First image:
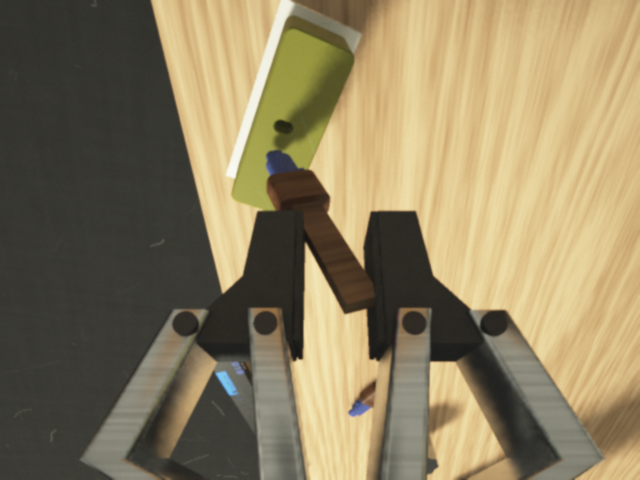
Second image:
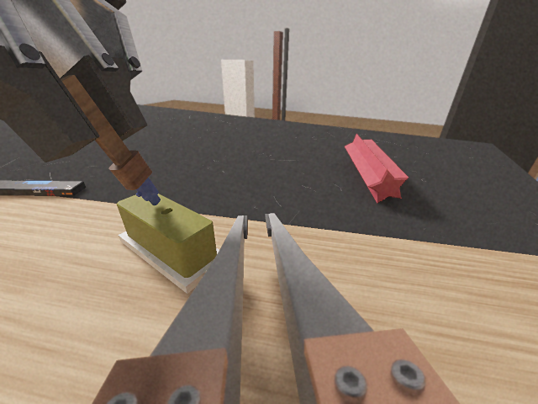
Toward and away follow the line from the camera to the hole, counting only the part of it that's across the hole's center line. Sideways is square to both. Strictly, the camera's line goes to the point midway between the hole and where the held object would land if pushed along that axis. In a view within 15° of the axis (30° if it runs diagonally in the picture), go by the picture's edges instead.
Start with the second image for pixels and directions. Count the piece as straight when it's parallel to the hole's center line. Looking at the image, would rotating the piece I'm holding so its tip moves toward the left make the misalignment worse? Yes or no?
No

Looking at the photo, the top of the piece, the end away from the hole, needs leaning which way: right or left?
right

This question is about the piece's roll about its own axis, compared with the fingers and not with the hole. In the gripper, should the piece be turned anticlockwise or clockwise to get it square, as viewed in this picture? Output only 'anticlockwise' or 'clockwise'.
anticlockwise

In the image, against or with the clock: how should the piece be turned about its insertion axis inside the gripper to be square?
against the clock

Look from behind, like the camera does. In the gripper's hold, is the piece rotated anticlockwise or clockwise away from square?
It's rotated clockwise by 5 degrees.

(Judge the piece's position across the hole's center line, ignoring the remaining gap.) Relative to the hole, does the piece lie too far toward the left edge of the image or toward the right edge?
It lies too far toward the left edge.

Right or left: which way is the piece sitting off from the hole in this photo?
left

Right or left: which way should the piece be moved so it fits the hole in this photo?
right

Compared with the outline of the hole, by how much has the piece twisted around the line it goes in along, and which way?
Anticlockwise, 19°.

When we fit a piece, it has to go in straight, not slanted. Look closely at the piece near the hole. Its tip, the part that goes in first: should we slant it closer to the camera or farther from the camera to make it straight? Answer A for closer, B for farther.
A

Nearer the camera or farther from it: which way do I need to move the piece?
Nearer the camera.

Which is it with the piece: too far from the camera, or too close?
Too far from the camera, 7.6 mm.

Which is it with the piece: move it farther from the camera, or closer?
Move it closer to the camera, 7.6 mm.
